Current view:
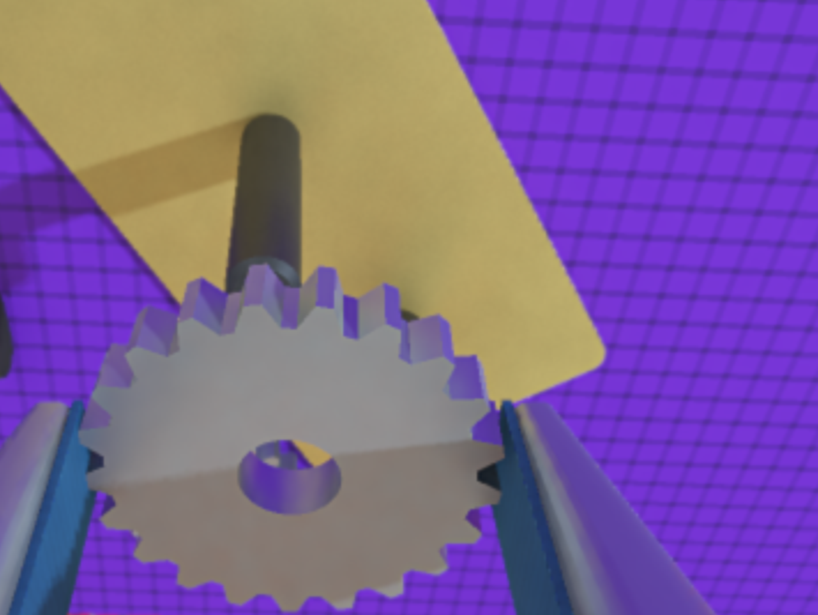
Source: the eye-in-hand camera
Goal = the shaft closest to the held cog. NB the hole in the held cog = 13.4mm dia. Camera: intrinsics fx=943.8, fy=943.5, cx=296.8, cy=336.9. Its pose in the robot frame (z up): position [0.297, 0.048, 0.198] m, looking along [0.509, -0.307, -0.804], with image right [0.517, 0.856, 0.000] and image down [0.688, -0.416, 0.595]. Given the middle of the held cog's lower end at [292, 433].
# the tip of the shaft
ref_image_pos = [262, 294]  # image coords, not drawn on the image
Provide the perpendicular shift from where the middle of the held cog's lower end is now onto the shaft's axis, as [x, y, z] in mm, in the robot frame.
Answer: [-0.9, -5.5, 0.0]
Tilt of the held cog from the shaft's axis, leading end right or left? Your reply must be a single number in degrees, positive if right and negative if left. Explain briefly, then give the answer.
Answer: Leading end at [292, 433]
10 mm back along its center line: [288, 487]
If it were straight, that would be at [292, 487]
The difference has a component of 4.0 px left
At about 7.94 px/mm, that's 4.0 / 7.94 = 0.5 mm
Its back end leans asin(0.5 / 10) = 3° that way, so its leading end points right
Answer: 3
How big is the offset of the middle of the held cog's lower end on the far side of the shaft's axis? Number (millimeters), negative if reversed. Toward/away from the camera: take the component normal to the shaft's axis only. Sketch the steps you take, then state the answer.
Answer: Leading end at [292, 433], shaft at [262, 294]
Gap along the axis ≈ 36.7 mm
Pushed straight on, it lands at [293, 284]
Its miss has a component of 11.3 px towards the camera
Scale that way ≈ 5.01 px/mm
Offset = 11.3 / 5.01 = 2.3 mm
Answer: -2.3
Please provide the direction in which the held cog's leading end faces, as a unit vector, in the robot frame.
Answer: [0.02, 0.05, -1.00]
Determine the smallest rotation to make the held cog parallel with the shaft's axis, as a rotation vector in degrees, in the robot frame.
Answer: [-3, 1, 0]
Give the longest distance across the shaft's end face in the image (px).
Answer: 60 px
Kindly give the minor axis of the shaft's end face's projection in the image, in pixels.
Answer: 50 px
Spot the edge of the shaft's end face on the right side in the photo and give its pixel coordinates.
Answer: [293, 295]
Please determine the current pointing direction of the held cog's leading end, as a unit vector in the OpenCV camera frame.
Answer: [0.05, -0.60, 0.80]
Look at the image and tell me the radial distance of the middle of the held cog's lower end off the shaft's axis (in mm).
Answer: 5.5 mm
